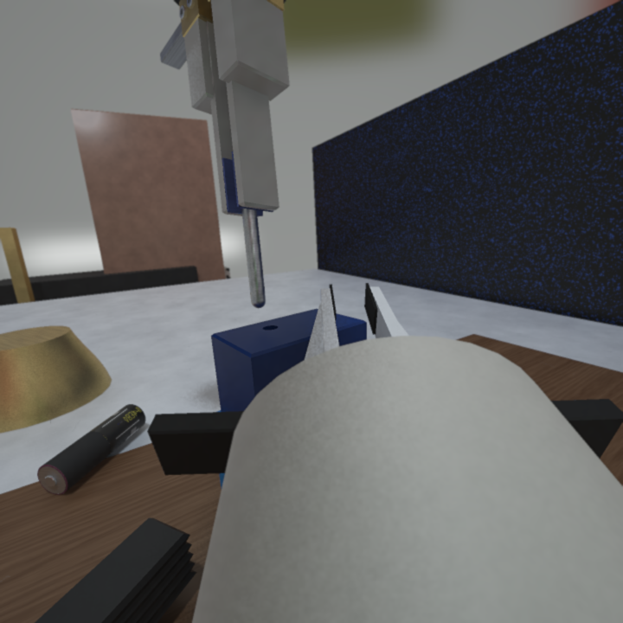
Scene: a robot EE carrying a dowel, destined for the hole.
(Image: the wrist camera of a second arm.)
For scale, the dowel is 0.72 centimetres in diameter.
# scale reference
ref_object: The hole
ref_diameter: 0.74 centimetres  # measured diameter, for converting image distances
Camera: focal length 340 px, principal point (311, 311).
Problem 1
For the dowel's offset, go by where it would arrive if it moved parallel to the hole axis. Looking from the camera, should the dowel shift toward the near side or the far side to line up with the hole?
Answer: Near side
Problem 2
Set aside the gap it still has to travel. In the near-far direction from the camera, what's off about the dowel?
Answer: It's too far from the camera.
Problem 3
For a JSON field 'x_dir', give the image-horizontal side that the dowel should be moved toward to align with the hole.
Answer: right
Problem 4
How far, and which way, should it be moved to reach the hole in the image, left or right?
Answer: 4.4 mm right
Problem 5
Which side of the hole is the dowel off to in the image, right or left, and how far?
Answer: Left, 4.4 mm
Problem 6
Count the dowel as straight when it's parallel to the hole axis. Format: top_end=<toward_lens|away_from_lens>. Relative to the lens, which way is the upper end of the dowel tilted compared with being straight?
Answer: top_end=away_from_lens
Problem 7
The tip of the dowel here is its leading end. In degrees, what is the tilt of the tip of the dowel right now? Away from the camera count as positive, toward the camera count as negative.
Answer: -12°
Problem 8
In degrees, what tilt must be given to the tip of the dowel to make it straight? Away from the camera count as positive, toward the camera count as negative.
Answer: +12°
